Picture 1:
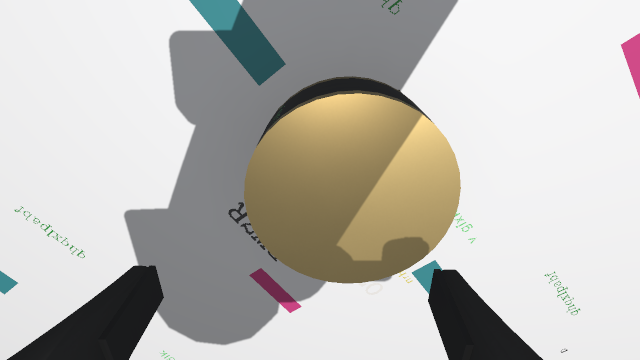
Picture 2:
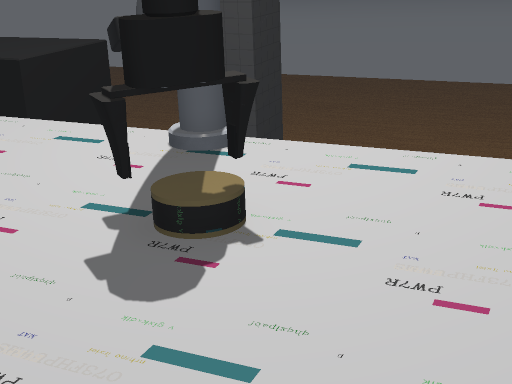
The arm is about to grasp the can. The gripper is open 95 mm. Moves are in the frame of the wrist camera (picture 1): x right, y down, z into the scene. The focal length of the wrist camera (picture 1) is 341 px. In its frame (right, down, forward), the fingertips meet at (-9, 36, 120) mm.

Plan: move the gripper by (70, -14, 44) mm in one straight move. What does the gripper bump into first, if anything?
The can

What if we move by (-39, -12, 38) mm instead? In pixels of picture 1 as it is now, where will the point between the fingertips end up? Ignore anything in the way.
(217, 232)

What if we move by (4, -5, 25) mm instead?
(309, 254)

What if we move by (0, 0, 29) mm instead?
(299, 263)

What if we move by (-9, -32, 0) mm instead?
(270, 190)

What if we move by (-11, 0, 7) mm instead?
(266, 276)

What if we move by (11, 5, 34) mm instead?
(323, 270)

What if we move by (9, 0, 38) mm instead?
(320, 258)

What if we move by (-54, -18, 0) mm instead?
(142, 230)
